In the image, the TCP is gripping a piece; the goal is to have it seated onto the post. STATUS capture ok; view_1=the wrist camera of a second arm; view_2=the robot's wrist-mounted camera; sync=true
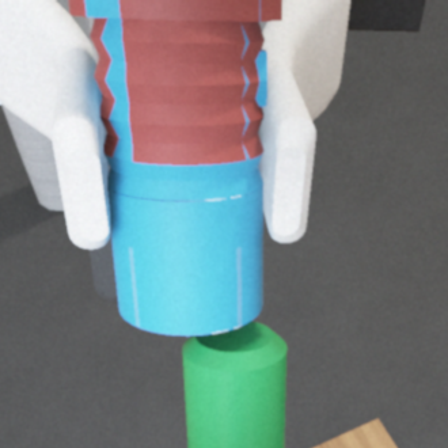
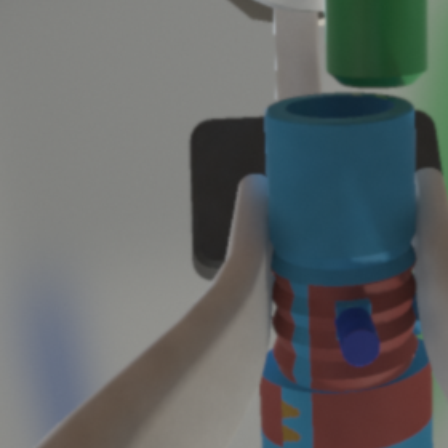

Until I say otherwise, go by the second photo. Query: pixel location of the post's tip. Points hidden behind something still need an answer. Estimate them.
(377, 81)

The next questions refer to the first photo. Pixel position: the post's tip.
(234, 335)

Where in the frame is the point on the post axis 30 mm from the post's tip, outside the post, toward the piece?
(230, 82)

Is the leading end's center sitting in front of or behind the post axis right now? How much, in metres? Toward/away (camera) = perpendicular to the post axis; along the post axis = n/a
0.0051 m behind

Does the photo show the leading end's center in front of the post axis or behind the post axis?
behind

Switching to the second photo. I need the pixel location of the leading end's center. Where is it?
(339, 106)

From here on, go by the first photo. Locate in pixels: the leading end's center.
(191, 306)

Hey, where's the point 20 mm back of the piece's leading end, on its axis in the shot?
(184, 150)

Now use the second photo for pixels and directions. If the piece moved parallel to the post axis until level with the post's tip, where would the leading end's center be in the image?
(339, 90)

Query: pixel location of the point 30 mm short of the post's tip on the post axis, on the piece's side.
(381, 295)

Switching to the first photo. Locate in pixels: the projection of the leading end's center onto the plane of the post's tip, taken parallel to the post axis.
(192, 320)

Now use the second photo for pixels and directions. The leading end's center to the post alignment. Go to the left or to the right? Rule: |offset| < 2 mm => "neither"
right

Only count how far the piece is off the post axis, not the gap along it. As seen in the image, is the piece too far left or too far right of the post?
Too far left

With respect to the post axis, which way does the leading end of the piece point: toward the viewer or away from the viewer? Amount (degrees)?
0°
